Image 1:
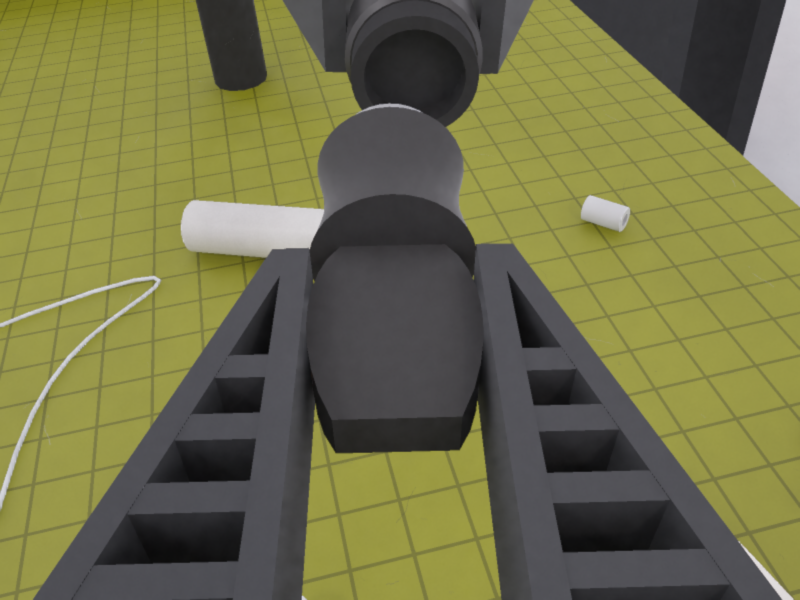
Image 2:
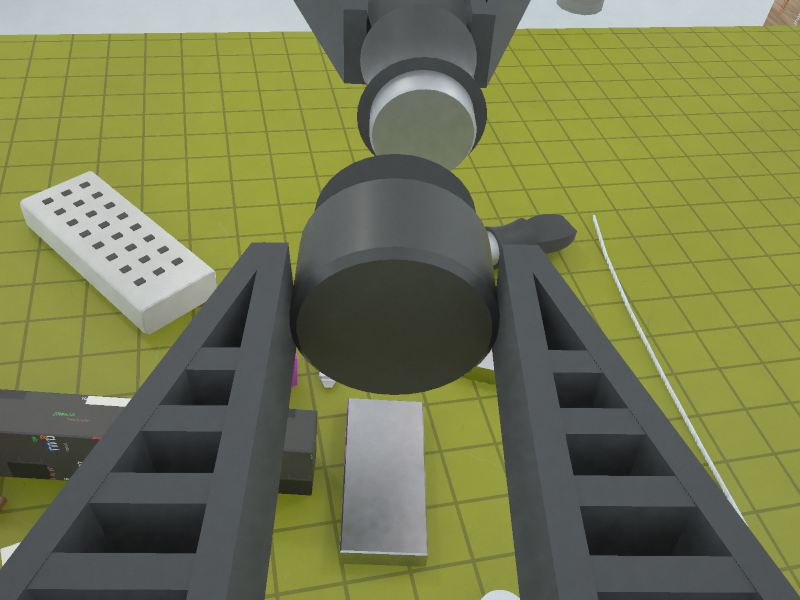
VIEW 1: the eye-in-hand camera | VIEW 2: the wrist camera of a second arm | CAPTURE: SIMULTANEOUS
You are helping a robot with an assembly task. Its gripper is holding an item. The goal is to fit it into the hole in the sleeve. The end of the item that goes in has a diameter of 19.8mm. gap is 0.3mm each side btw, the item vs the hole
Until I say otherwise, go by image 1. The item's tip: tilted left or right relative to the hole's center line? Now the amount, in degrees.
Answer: 1° left
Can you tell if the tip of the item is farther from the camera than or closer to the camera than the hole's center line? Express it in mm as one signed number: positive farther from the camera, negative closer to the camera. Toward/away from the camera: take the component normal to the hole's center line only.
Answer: 0.1
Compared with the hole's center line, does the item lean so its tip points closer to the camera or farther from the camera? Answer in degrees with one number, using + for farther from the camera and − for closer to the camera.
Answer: 0
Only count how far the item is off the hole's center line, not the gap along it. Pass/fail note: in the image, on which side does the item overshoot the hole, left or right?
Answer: Left
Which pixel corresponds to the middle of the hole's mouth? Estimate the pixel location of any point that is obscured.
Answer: (414, 79)
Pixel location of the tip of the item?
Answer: (390, 152)
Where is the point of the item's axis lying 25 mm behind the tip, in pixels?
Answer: (392, 243)
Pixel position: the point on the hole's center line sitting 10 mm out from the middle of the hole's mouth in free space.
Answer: (416, 103)
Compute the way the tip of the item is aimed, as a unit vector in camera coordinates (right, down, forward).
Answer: [-0.02, -0.69, 0.72]
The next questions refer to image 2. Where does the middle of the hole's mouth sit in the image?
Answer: (395, 223)
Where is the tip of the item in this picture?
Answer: (423, 136)
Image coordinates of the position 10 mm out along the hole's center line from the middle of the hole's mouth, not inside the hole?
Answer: (395, 186)
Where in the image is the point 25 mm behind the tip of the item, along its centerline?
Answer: (419, 71)
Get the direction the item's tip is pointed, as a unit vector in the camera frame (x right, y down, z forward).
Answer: [0.01, 0.69, -0.72]
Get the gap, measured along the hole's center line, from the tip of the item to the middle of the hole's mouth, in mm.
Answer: 26.3
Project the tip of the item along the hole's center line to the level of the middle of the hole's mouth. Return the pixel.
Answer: (426, 225)
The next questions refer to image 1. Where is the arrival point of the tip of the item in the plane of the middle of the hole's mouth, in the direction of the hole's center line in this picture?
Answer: (389, 80)
